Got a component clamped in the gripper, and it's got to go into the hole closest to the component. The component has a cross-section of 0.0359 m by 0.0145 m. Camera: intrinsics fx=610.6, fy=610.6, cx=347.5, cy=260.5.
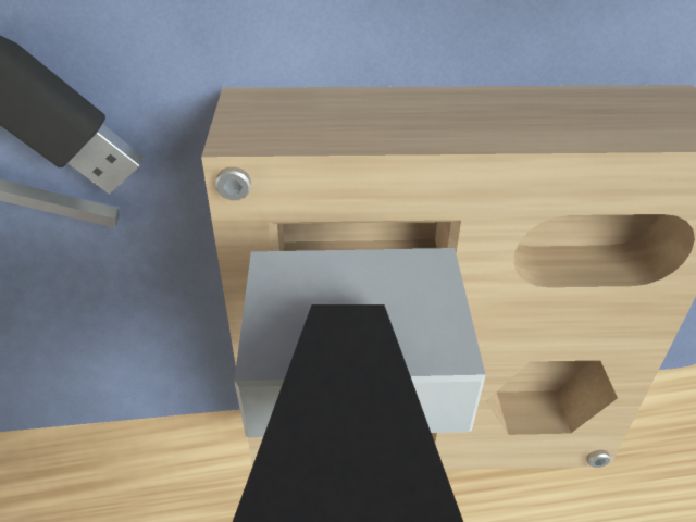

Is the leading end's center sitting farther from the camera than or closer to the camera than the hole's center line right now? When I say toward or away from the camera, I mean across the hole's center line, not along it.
closer

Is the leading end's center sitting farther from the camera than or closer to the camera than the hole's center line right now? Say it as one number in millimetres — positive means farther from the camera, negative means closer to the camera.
-9.1

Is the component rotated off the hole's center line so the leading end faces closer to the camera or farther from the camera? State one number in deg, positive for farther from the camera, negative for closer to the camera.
-3

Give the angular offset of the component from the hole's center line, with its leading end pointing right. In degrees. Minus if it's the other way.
0

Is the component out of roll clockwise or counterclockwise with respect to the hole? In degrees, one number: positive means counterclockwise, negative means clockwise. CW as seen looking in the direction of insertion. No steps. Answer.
0

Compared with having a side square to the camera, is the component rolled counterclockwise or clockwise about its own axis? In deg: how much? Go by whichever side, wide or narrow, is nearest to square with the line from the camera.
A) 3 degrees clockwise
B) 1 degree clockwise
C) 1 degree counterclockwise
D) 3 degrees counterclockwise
A

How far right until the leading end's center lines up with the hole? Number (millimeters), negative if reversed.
2.5

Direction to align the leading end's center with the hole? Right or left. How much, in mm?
right, 2.5 mm

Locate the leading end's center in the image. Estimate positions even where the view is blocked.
x=352, y=277

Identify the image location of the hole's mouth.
x=364, y=256

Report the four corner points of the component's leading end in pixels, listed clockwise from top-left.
x=255, y=252, x=450, y=248, x=442, y=299, x=262, y=303

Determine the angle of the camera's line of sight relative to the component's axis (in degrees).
44 degrees

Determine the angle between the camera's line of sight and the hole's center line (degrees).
39 degrees

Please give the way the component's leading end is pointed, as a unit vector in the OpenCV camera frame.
[-0.03, -0.67, 0.74]

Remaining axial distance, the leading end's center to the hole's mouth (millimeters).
17.1 mm

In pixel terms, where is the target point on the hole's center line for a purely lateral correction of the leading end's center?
x=368, y=311

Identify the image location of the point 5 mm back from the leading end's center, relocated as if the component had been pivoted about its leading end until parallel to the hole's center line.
x=354, y=295

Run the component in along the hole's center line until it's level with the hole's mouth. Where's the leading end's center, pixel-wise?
x=349, y=222
